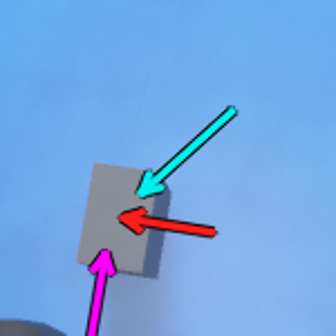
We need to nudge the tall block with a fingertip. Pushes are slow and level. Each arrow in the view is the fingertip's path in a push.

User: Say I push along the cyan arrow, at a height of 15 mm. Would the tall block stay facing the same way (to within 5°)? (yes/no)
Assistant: no
